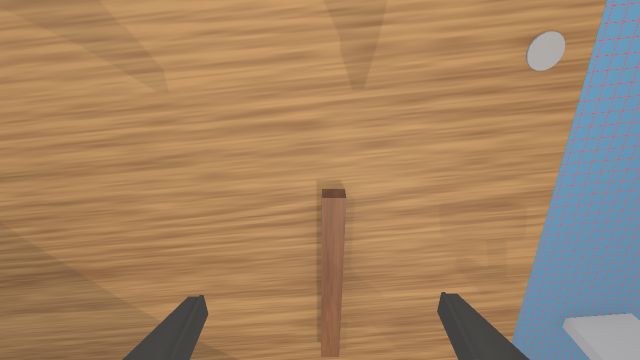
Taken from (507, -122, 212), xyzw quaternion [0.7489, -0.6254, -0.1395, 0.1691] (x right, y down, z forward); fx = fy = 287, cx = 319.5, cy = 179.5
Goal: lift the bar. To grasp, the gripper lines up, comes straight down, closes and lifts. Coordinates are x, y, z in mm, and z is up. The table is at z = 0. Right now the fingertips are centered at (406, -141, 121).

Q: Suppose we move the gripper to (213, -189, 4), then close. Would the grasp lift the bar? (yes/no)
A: yes

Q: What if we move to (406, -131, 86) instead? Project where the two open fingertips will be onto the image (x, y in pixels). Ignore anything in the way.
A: (208, 249) and (395, 247)
